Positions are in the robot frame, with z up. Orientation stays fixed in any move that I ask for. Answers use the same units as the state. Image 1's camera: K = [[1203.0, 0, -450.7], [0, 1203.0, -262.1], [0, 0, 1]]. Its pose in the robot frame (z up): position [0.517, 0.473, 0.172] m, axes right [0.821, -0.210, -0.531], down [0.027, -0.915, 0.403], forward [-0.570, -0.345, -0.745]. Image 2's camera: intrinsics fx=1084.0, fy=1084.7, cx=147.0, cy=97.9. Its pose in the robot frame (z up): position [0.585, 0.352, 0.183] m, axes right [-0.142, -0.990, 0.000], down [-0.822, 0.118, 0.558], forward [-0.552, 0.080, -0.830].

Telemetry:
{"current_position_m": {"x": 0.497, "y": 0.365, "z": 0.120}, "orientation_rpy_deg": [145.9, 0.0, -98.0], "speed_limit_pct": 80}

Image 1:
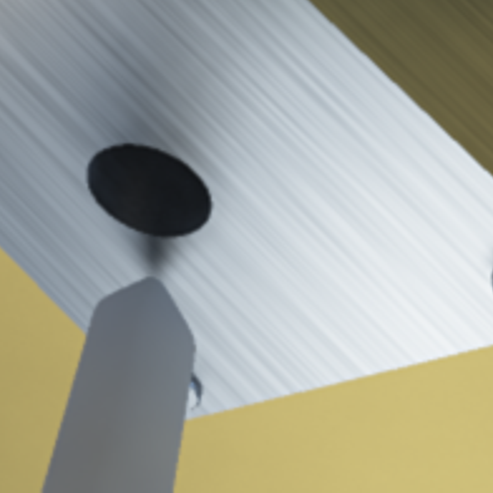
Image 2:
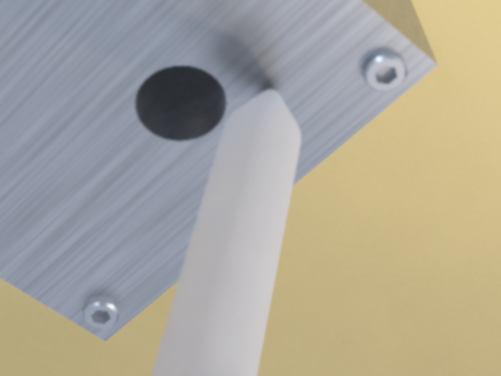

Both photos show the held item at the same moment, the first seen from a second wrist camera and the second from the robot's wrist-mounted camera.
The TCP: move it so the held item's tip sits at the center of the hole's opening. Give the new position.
{"x": 0.497, "y": 0.378, "z": 0.118}
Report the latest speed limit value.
80%
